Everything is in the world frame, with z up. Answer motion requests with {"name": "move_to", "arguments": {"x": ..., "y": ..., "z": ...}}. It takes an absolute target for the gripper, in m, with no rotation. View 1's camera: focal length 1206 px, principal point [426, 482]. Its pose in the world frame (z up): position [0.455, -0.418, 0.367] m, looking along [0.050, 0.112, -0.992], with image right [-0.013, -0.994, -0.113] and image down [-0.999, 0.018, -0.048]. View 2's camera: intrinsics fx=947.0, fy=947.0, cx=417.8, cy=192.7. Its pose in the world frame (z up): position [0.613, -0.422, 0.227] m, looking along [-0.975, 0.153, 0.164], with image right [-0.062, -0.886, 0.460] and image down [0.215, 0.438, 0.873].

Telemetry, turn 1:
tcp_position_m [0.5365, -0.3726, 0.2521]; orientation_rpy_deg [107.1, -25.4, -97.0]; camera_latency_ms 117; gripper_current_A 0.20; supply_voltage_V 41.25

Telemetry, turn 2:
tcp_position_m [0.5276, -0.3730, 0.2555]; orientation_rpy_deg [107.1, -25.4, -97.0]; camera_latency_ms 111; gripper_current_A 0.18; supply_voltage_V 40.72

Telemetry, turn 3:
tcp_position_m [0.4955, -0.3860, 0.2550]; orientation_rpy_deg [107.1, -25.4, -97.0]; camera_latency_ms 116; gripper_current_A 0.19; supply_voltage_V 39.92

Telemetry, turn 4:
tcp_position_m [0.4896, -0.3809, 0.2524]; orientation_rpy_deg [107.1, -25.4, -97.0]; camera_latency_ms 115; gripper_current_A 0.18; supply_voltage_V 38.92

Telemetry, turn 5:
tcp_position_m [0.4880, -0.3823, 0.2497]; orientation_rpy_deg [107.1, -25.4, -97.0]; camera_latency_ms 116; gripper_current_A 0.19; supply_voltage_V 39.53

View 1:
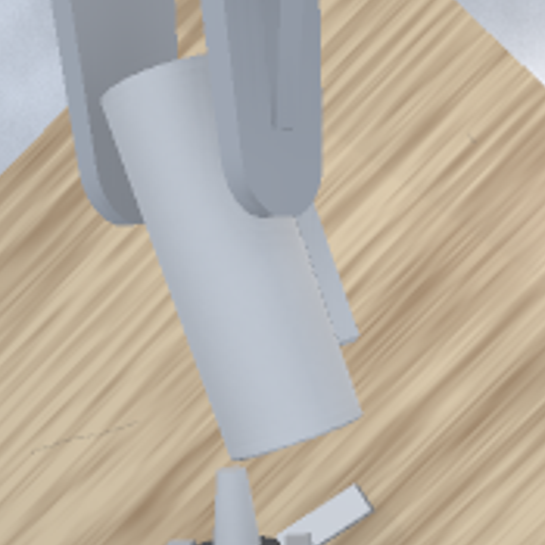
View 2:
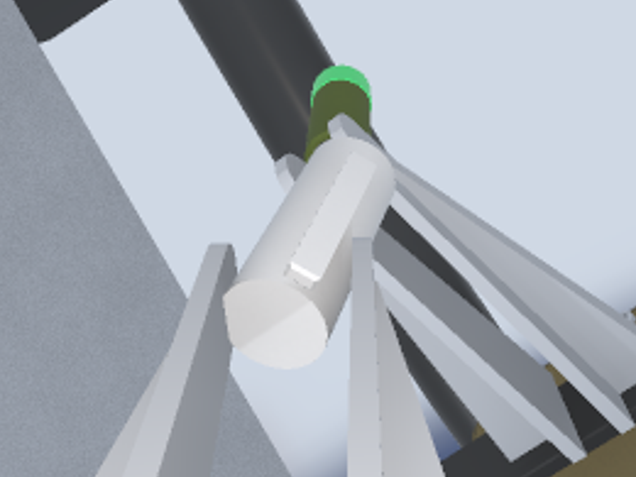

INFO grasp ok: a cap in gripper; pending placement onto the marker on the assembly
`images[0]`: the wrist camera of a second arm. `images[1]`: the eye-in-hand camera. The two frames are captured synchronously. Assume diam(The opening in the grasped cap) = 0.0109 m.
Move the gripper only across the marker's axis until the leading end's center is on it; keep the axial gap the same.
{"name": "move_to", "arguments": {"x": 0.4868, "y": -0.3764, "z": 0.2544}}
